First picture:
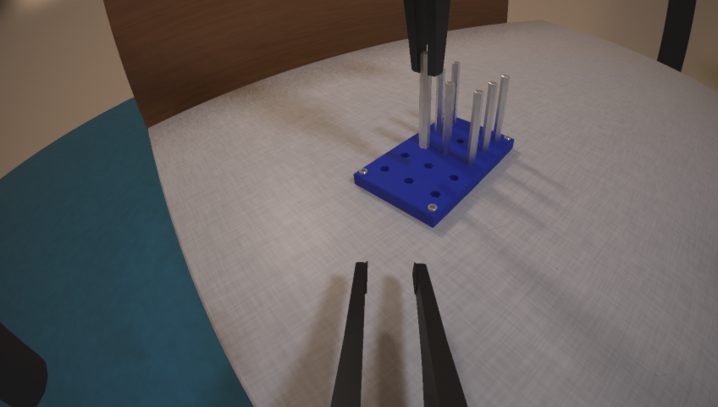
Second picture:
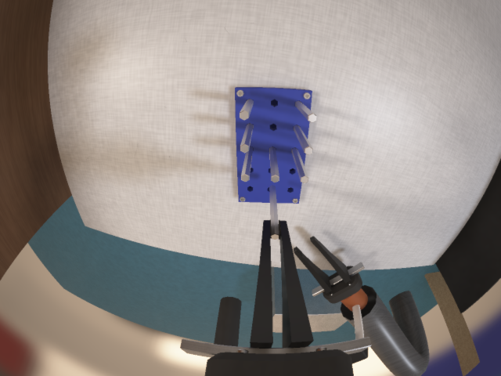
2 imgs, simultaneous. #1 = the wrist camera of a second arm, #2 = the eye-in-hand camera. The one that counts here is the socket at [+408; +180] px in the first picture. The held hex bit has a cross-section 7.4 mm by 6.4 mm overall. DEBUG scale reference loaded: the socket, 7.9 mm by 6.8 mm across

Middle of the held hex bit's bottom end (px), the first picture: (424, 146)
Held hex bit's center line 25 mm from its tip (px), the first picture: (425, 116)
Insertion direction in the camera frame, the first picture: [0.08, 0.74, 0.67]
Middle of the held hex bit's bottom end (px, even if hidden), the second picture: (272, 187)
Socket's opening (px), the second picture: (270, 189)
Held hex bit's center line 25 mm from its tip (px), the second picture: (273, 201)
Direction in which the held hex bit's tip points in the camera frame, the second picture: [0.04, -0.53, 0.85]
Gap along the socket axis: 21.7 mm
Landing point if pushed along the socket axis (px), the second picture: (271, 177)
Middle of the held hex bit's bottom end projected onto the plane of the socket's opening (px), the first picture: (423, 170)
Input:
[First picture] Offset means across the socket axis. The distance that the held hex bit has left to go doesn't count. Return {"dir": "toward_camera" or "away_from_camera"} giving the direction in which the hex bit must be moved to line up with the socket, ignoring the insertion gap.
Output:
{"dir": "toward_camera"}
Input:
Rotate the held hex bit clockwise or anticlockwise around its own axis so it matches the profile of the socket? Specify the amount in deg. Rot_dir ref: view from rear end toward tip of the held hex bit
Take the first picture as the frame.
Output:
Hard to tell from this view: somewhere between 11° clockwise and 28° anticlockwise. A closer look or another angle would help.
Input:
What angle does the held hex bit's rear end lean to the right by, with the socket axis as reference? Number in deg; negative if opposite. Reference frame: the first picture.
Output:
0
